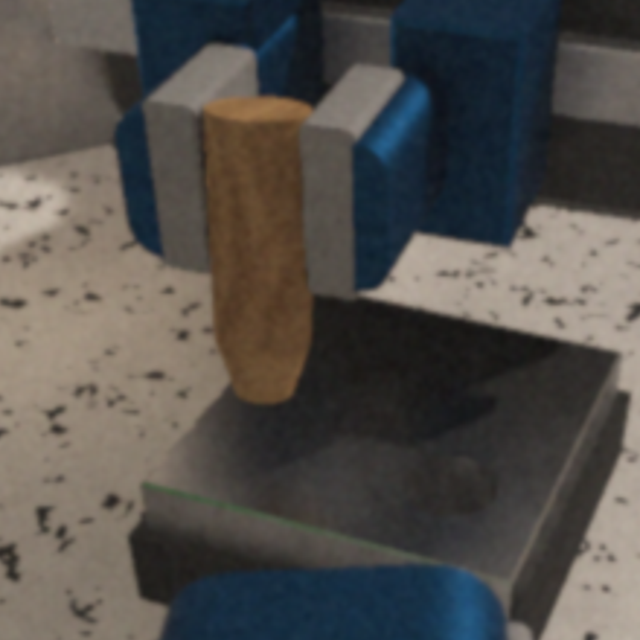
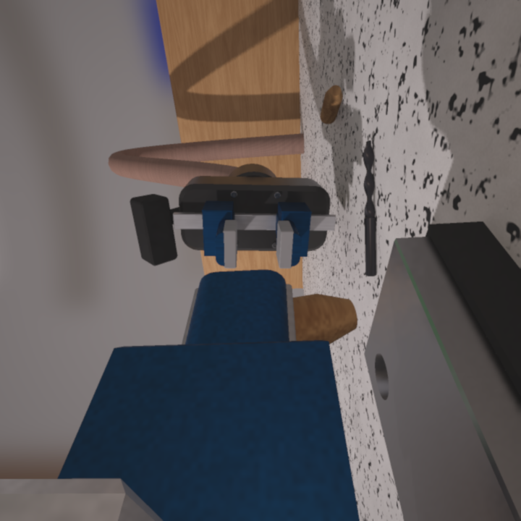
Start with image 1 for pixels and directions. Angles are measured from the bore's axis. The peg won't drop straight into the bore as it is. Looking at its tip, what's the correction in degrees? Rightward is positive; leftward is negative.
+2°
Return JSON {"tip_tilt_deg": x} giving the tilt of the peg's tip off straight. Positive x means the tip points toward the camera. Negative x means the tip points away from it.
{"tip_tilt_deg": 11}
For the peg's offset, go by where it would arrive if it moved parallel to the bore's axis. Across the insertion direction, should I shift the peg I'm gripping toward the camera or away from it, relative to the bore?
I should shift it toward the camera.
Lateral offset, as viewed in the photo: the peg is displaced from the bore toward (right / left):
Left
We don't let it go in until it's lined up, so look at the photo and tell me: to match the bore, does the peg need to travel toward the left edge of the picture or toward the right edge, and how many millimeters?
Toward the right edge, 29.6 mm
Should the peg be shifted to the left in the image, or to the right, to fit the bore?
It should be shifted to the right.
